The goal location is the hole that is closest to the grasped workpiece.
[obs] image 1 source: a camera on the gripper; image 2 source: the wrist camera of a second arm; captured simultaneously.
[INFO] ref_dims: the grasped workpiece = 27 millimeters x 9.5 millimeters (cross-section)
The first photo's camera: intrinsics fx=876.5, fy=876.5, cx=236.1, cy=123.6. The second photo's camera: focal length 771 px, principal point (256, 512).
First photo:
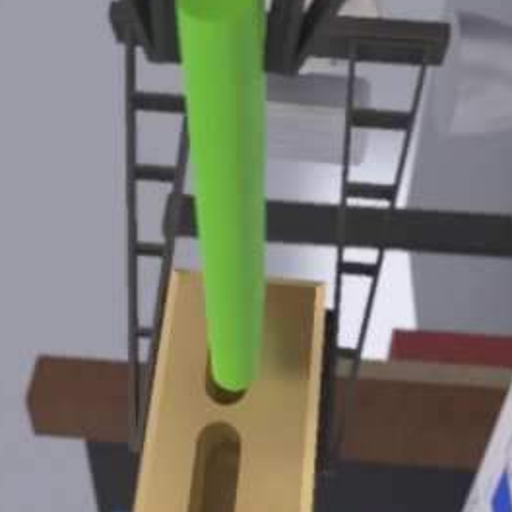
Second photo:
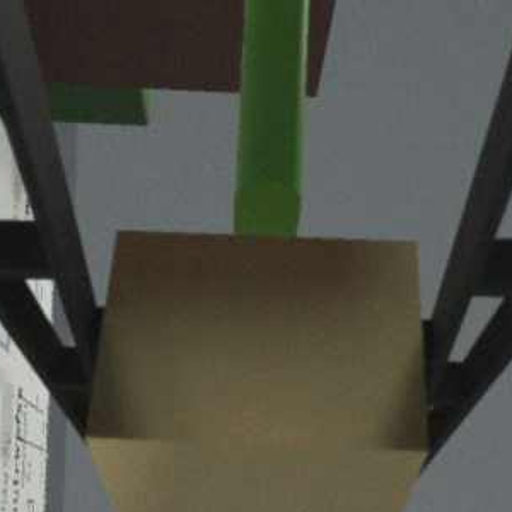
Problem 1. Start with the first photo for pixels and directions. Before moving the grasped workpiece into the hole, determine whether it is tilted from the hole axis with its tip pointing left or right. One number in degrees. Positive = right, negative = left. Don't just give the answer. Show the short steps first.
Tip at (239, 329)
50 mm back along its center line: (233, 187)
If it were straight, that would be at (225, 246)
The difference has a component of 7.2 px right
At about 6.11 px/mm, that's 7.2 / 6.11 = 1.2 mm
Its rear end leans asin(1.2 / 50) = 1° that way, so its tip points left
Answer: -1

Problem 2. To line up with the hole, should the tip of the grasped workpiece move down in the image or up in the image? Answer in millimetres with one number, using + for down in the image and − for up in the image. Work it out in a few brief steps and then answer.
Tip at (239, 329), hole at (230, 343)
Gap along the axis ≈ 14.6 mm
Pushed straight in, it lands at (241, 346)
Its miss has a component of 3.4 px down in the image
Scale that way ≈ 4.44 px/mm
Offset = 3.4 / 4.44 = 0.8 mm
Answer: -0.8

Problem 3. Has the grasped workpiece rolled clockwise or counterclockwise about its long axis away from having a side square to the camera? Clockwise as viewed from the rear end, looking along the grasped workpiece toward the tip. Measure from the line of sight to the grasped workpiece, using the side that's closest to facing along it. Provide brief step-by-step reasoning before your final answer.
Across its tip, its midline runs from (216, 327) to (261, 330)
Square to the camera, that would run from (216, 330) to (261, 328)
So it's rolled about 7° clockwise
Answer: clockwise

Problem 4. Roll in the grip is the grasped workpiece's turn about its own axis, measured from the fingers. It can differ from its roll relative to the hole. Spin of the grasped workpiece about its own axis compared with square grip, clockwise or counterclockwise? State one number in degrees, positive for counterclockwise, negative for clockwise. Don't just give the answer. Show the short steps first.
Across its tip, its midline runs from (216, 327) to (261, 330)
Square in the fingers, that would run from (216, 328) to (261, 330)
So it's rolled about 1° clockwise
Answer: -1

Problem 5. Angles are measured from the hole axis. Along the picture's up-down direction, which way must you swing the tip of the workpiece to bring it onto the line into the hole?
Upward

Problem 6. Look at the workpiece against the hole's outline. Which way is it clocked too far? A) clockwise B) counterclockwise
B

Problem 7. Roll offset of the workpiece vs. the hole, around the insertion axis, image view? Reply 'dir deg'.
ccw 2
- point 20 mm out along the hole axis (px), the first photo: (225, 318)
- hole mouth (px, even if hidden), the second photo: (279, 311)
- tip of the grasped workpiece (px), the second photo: (265, 236)
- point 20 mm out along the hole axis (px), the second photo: (283, 207)
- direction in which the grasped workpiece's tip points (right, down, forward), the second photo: [-0.04, 0.98, -0.20]
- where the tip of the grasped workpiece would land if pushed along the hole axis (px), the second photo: (261, 313)
